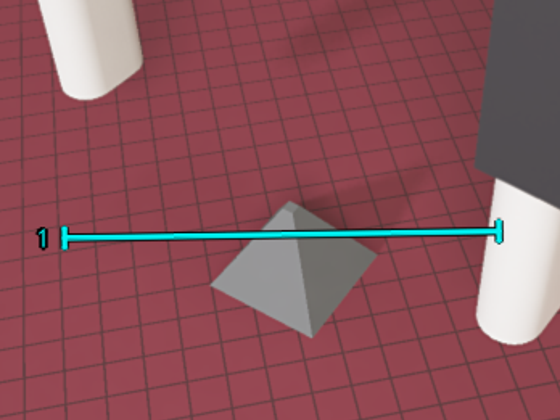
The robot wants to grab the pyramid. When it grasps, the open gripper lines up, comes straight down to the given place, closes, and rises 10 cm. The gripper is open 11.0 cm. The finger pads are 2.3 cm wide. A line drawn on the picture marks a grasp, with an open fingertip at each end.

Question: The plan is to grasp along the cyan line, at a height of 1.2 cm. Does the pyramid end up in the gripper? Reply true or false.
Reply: false
